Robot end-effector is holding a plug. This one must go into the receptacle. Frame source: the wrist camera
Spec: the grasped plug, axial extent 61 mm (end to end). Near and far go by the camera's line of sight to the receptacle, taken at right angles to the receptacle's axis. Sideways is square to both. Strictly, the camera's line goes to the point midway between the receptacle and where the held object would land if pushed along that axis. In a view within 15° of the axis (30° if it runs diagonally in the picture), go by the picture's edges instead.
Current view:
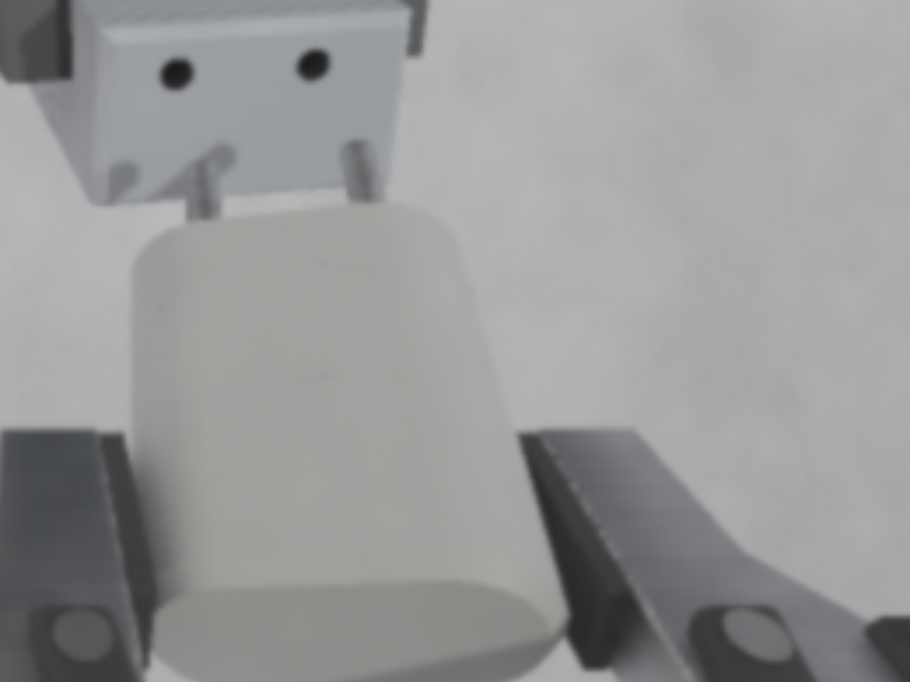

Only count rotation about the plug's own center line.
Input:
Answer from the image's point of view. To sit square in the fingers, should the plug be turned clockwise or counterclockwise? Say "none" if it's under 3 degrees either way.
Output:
clockwise
